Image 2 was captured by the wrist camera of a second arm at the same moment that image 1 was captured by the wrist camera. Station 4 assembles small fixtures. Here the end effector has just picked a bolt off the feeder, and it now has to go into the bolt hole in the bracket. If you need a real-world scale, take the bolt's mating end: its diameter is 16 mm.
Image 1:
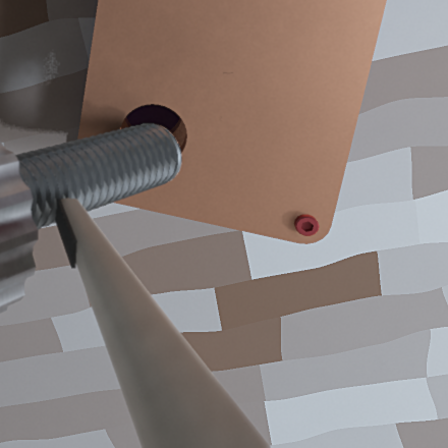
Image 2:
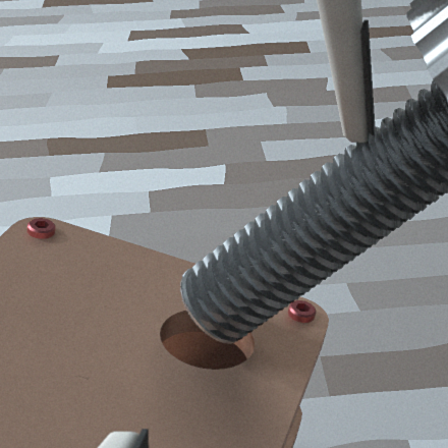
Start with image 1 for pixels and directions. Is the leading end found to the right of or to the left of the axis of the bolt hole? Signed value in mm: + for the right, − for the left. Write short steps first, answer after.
Leading end at (155, 153), bolt hole at (153, 135)
Gap along the axis ≈ 4.3 mm
Pushed straight in, it lands at (155, 148)
Its miss has a component of 2.0 px to the right
Scale that way ≈ 4.0 px/mm
Offset = 2.0 / 4.0 = 0.5 mm
Answer: 0.5

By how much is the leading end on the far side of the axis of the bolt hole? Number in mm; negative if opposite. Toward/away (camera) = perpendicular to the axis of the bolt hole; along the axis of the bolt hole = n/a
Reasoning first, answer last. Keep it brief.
Image 1: leading end at (155, 153), bolt hole at (153, 135)
Image 2: leading end at (211, 306), bolt hole at (207, 338)
Let g be the gap along the axis, d the offset away from image 1's camera, and s the offset to the right in image 1
s ≈ 0.5 mm
In image 1 it looks 4.6 mm out along the axis: 0.28 g + 0.96 d - 0.01 s = 4.6
In image 2 it looks 5.6 mm out along the axis: 0.79 g + 0.61 d + 0.01 s = 5.6
Solving: g = 4.4 mm, d = 3.5 mm
Answer: 3.5

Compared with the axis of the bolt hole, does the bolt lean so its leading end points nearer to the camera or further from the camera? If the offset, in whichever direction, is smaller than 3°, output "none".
further

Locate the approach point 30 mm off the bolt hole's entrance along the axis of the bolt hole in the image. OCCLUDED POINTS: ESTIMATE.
(153, 174)

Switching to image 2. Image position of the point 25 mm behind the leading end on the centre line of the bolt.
(314, 230)

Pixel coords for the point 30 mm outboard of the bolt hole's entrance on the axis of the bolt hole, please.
(238, 192)

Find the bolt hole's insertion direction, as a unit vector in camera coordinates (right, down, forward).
[-0.23, 0.85, 0.47]

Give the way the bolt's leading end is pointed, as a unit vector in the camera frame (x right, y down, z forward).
[-0.74, 0.55, 0.39]

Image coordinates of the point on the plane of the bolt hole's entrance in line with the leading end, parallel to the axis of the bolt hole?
(207, 325)

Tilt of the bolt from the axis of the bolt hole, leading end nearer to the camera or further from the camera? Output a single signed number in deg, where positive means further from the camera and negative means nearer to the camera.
5
